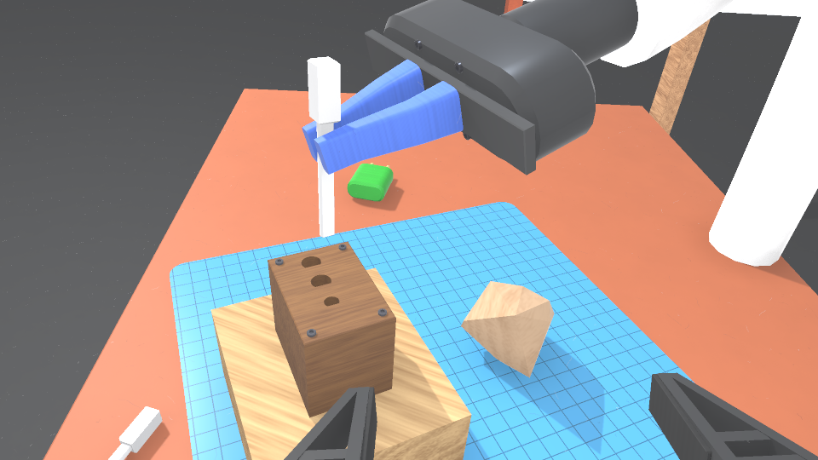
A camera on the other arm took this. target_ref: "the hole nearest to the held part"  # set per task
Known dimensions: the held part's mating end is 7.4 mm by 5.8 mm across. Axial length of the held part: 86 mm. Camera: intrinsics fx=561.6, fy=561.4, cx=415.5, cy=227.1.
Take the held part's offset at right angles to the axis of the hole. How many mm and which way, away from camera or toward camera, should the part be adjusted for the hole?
3 mm toward the camera.
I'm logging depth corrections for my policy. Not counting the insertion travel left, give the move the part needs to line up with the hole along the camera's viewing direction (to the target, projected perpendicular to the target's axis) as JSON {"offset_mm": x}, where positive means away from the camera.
{"offset_mm": -3}
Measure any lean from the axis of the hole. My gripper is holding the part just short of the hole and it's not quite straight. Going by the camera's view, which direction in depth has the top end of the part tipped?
Away from the camera
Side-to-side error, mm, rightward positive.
-1 mm
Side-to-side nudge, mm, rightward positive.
1 mm
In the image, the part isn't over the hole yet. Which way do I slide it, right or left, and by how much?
Right, 1 mm
